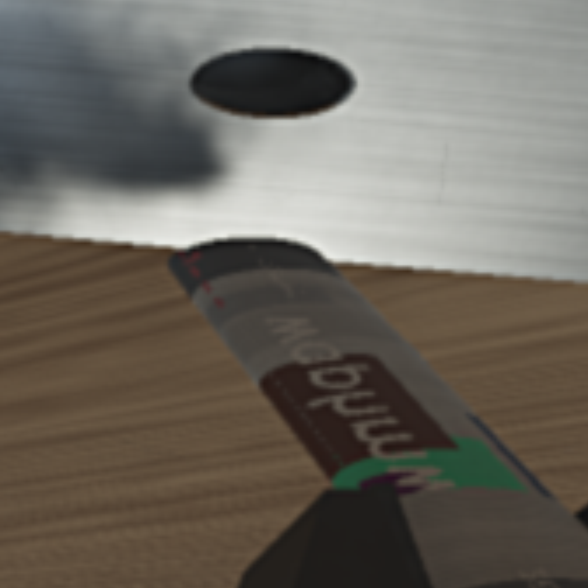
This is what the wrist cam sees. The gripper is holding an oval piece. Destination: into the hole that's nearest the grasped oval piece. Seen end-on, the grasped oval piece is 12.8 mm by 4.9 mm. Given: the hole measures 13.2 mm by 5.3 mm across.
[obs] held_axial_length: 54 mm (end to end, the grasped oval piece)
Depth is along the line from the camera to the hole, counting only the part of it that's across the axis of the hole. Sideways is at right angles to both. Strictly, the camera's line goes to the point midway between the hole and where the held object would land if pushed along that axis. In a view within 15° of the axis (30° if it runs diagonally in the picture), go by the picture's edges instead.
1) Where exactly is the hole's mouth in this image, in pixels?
x=273, y=83
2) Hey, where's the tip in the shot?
x=242, y=258
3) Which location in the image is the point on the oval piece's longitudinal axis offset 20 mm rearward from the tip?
x=354, y=388
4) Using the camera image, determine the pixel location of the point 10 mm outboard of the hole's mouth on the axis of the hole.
x=330, y=126
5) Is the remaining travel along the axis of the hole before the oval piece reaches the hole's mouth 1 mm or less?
no
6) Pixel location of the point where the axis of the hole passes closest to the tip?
x=320, y=118
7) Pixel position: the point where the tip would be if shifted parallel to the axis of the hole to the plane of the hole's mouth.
x=202, y=217
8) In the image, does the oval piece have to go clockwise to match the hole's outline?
Yes.
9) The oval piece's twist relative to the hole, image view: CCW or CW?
CCW
